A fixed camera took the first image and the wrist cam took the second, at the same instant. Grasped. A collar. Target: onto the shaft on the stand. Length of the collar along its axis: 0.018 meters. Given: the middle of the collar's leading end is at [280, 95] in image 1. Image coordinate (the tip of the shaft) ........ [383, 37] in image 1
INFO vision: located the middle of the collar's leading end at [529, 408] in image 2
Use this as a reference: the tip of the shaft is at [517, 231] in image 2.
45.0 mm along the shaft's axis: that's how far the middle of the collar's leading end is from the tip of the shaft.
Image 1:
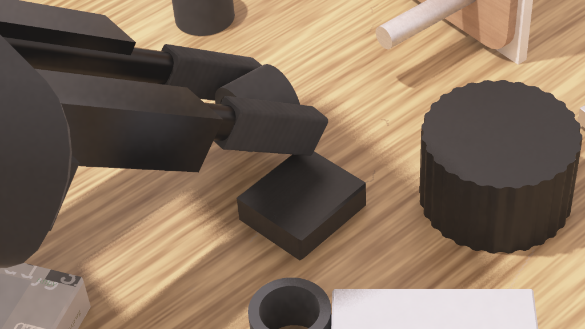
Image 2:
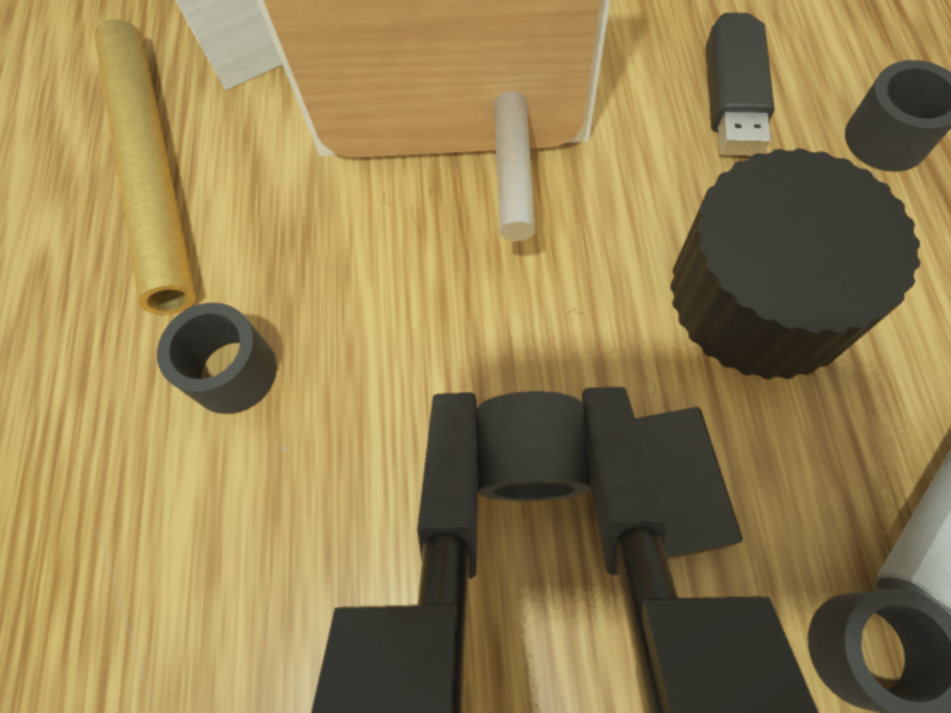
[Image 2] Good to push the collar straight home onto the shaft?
Yes. It's lined up and straight, so guide it straight on.
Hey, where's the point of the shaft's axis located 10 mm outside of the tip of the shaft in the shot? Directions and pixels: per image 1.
[361, 50]
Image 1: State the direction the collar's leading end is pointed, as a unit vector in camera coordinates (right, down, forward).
[0.79, -0.46, 0.40]
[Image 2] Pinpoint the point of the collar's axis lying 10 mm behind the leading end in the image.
[531, 453]
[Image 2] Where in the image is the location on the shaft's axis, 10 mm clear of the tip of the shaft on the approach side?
[519, 267]
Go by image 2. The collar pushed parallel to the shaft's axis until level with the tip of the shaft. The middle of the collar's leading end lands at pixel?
[520, 230]
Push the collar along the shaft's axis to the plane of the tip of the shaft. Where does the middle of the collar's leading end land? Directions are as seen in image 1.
[385, 38]
